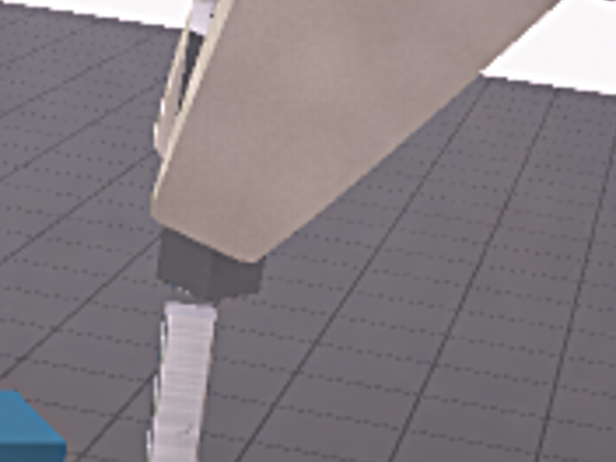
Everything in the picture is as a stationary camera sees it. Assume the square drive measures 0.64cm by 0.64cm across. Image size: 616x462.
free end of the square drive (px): [191, 311]
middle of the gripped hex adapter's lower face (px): [209, 271]
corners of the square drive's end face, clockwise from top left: [166, 301], [215, 307], [217, 320], [167, 314]
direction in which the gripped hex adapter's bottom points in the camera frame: [-0.10, 0.83, 0.55]
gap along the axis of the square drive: 4.7 mm
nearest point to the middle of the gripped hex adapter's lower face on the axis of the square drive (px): [196, 275]
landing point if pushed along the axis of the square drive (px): [204, 306]
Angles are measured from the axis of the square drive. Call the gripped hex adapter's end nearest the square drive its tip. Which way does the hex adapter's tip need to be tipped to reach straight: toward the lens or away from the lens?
Toward the lens, by 17°.
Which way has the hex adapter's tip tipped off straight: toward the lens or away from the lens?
Away from the lens, by 17°.
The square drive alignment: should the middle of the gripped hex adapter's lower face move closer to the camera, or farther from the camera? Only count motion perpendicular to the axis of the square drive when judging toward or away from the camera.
closer
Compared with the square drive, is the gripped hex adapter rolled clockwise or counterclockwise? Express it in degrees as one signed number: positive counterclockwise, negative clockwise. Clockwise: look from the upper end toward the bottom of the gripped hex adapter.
27
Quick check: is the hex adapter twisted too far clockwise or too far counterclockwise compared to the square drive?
counterclockwise
